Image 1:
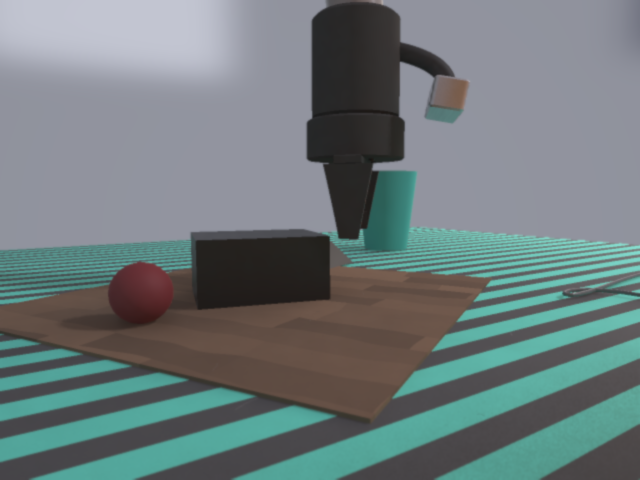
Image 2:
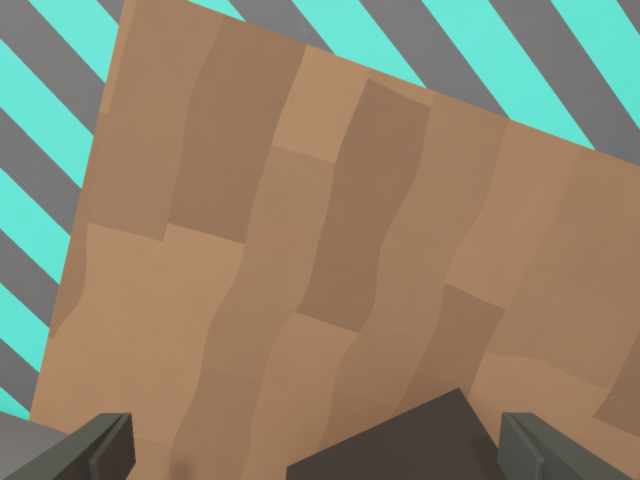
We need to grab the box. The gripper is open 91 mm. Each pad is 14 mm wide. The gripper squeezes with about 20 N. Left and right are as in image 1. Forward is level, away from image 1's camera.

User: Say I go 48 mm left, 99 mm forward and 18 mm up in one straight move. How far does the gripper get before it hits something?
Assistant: All the way
